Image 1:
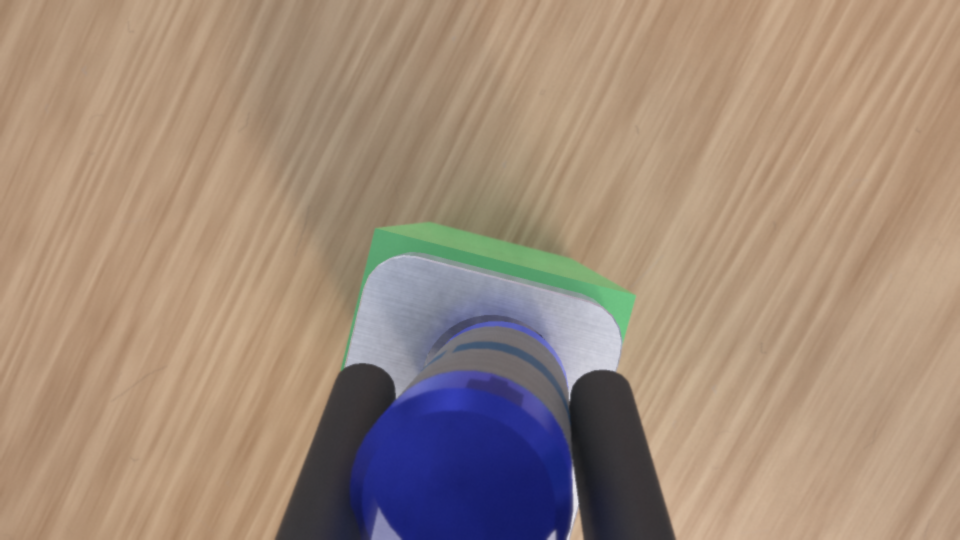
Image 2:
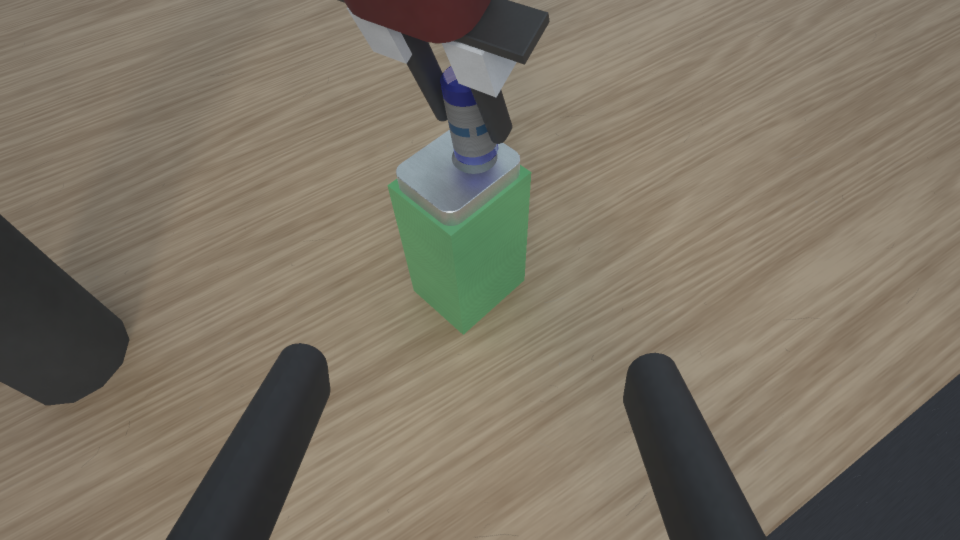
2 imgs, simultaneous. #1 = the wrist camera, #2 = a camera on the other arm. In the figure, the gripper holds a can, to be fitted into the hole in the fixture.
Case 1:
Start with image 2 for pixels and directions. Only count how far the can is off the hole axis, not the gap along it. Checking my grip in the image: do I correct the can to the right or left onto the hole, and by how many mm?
Left, 1.4 mm

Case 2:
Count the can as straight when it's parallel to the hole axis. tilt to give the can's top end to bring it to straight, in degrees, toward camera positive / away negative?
+2.9°

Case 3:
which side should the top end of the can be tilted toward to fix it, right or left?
right

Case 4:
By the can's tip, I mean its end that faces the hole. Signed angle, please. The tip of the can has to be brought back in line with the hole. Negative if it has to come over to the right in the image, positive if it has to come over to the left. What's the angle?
4.6°
